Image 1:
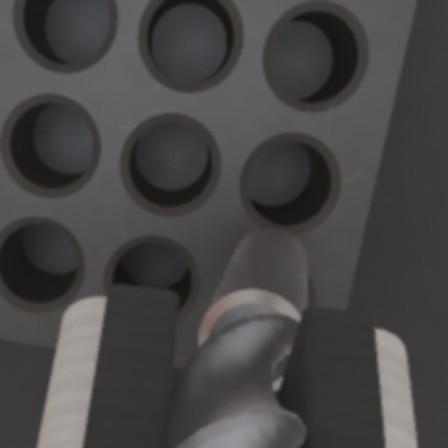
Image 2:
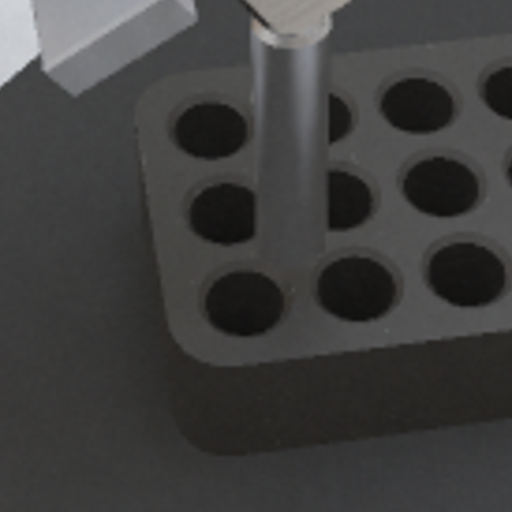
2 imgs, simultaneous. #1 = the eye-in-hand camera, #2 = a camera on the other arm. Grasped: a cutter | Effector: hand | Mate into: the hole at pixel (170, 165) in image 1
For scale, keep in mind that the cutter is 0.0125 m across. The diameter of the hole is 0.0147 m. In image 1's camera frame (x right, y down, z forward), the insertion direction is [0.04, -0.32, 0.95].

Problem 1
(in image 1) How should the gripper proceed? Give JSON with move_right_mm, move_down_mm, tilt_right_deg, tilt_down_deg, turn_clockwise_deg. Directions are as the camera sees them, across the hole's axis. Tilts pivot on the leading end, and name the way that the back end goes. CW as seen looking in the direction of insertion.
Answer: {"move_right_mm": -16.9, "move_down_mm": -15.0, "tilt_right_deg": 8, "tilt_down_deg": 1, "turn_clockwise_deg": 0}
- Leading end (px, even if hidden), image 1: [270, 264]
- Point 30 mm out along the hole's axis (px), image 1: [168, 184]
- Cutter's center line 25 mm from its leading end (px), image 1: [262, 296]
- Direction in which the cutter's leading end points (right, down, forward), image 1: [0.18, -0.30, 0.94]
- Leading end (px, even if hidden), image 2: [291, 247]
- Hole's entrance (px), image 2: [335, 195]
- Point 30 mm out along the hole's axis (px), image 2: [344, 90]
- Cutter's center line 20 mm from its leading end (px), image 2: [291, 166]
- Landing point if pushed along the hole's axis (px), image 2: [289, 282]
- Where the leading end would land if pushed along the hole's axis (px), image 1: [264, 252]
